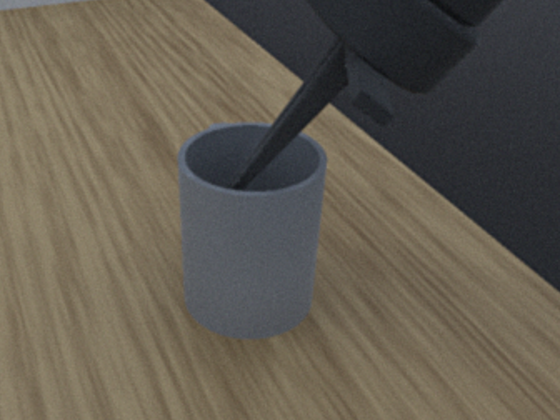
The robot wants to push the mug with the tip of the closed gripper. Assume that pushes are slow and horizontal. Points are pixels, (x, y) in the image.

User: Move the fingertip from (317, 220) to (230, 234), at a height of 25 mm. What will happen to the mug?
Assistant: It slides, and turns counterclockwise by about 30° (seen from above).

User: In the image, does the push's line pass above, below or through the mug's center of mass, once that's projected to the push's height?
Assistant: Above it

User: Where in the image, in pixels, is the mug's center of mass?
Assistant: (246, 233)

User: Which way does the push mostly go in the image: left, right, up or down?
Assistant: left
